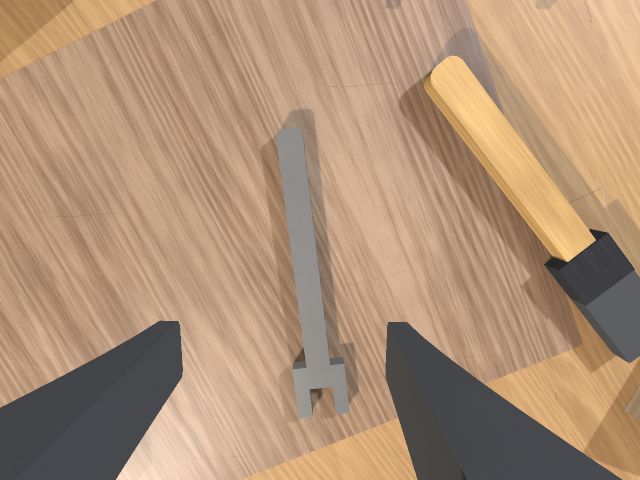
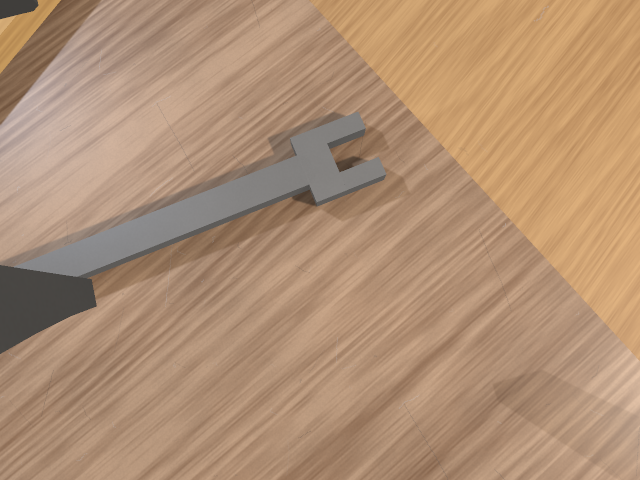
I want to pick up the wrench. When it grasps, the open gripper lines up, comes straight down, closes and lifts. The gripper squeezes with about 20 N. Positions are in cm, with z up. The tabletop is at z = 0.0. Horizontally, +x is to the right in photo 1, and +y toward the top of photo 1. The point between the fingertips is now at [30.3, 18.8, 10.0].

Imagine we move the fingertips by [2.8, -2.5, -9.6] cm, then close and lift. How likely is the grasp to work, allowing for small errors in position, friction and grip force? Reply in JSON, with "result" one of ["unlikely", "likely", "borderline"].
{"result": "borderline"}

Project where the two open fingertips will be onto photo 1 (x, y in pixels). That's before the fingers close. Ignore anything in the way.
[296, 309] and [403, 310]

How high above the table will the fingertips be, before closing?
0.4 cm
